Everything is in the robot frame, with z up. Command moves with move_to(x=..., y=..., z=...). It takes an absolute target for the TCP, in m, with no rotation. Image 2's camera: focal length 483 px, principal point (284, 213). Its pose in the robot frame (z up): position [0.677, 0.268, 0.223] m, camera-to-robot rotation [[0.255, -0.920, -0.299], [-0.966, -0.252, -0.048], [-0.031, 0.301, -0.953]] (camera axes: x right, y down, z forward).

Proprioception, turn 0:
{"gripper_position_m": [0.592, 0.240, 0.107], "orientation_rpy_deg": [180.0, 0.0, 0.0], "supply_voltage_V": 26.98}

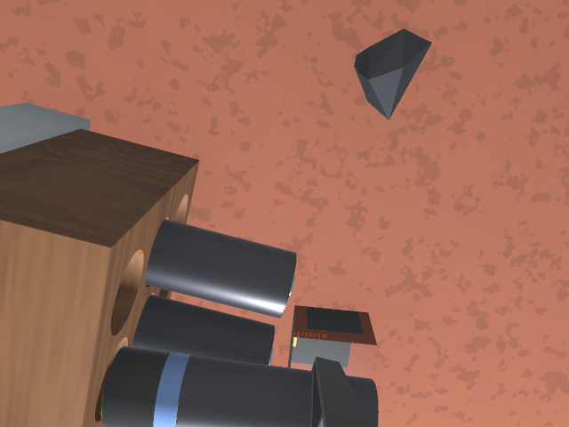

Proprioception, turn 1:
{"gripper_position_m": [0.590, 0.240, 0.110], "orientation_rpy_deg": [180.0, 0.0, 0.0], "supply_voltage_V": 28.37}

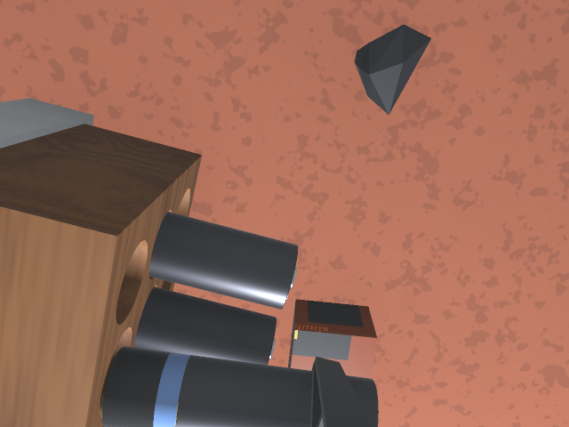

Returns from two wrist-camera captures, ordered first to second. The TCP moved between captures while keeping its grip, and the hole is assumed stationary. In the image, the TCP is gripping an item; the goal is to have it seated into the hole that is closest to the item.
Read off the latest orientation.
[180.0, 0.0, 0.0]

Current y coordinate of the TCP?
0.240

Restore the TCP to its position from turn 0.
move_to(x=0.592, y=0.240, z=0.107)
